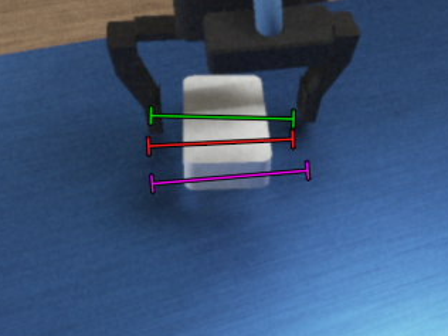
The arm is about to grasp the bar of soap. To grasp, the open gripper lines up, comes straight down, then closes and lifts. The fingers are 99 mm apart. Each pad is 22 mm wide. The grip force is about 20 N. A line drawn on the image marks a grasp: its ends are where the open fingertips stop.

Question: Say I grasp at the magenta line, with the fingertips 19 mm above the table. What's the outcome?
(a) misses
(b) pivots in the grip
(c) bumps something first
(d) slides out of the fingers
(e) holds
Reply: d
